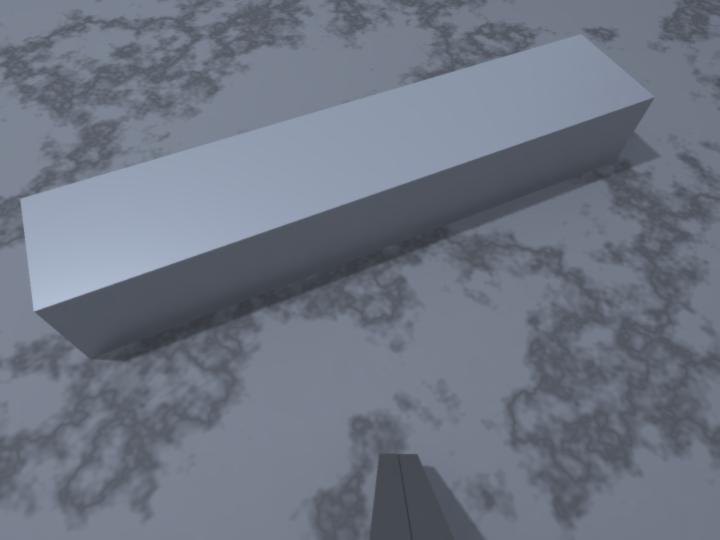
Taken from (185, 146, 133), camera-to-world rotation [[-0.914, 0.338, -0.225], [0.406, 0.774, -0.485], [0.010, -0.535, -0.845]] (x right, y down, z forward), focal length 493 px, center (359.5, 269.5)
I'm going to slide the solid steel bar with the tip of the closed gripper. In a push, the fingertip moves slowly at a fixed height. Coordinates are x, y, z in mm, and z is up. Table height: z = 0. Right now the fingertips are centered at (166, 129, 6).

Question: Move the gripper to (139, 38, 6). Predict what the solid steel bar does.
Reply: It slides, and turns clockwise by about 15° (seen from above).
